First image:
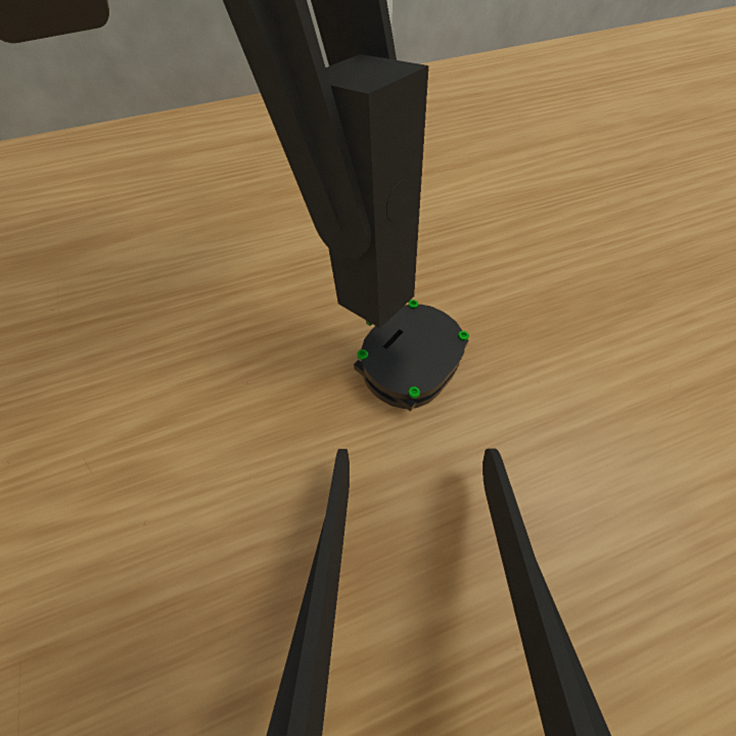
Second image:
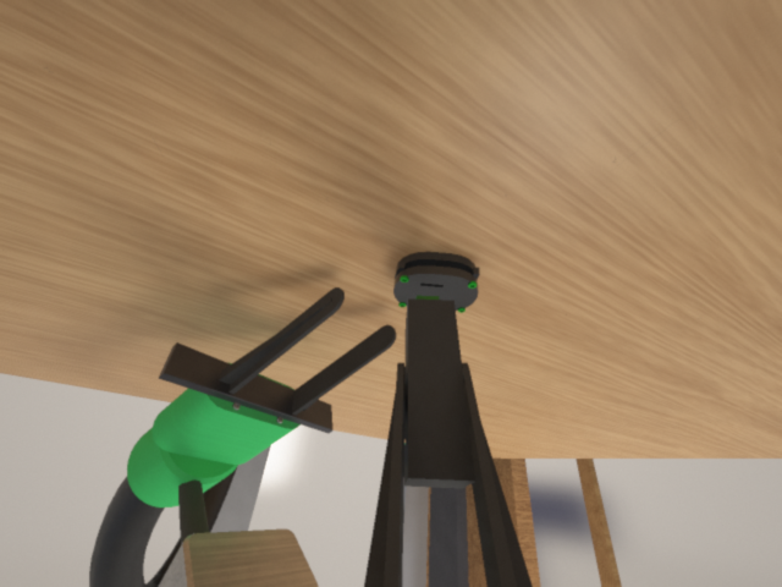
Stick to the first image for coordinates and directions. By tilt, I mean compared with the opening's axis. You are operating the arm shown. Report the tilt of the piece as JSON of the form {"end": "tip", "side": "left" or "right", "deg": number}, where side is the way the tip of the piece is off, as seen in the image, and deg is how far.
{"end": "tip", "side": "right", "deg": 3}
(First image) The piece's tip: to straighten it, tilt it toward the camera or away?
Away, by 7°.
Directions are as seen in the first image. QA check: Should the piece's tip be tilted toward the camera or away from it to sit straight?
The tip should be tilted 7° away from the camera.
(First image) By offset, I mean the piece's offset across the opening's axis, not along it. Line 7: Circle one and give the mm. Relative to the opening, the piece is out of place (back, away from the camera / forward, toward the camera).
Back, away from the camera, 2.0 mm
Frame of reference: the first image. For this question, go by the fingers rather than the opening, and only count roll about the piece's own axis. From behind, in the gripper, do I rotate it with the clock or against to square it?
against
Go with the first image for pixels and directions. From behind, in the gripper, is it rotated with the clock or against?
with
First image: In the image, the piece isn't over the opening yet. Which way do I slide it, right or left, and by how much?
Right, 6.8 mm
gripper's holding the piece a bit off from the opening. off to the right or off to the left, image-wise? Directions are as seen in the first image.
to the left
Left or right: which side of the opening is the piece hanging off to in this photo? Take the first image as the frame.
left
